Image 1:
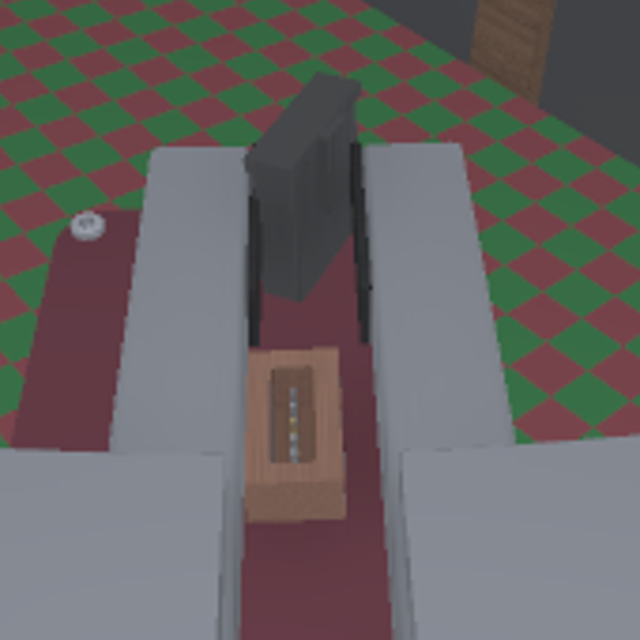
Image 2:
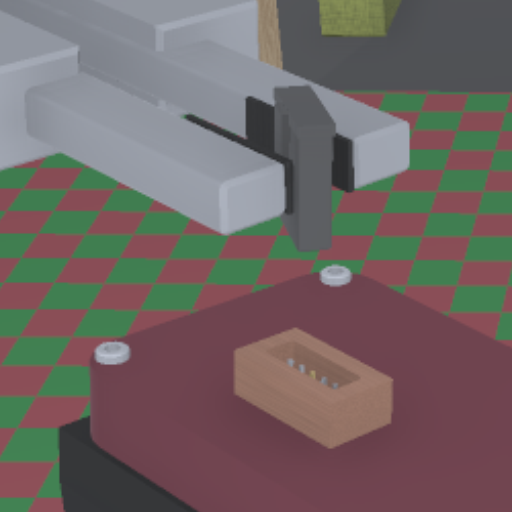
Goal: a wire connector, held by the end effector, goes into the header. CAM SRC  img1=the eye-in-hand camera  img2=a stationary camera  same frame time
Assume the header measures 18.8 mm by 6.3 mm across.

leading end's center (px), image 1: (314, 255)
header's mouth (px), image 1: (292, 413)
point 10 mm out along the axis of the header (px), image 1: (287, 362)
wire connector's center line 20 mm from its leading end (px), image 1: (305, 130)
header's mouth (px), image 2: (312, 364)
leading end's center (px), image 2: (303, 230)
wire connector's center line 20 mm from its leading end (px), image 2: (303, 115)
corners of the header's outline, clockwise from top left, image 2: (263, 350), (292, 340), (363, 378), (333, 389)
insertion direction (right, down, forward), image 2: [-0.08, 0.95, 0.29]
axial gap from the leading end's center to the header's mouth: 26.8 mm
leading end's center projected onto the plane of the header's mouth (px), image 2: (300, 377)
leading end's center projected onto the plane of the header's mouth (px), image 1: (324, 399)
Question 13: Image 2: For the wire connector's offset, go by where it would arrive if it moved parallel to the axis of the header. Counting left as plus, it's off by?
2.0 mm
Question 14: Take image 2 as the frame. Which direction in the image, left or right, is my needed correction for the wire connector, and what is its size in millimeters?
Right, 2.0 mm
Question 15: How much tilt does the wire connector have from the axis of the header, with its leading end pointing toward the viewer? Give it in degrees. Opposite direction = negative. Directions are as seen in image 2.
1
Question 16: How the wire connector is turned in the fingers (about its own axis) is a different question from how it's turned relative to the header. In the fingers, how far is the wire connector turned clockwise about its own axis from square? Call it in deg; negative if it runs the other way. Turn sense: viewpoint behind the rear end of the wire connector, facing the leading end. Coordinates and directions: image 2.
27
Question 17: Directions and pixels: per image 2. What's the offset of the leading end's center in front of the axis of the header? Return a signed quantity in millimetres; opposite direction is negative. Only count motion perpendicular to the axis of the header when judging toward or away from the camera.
4.7
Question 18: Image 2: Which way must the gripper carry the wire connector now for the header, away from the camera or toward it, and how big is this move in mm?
Away from the camera, 4.7 mm.
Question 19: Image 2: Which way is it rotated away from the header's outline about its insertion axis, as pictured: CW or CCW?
CW
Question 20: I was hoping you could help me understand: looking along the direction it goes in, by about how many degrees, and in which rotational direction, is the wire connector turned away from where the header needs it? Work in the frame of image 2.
27° clockwise
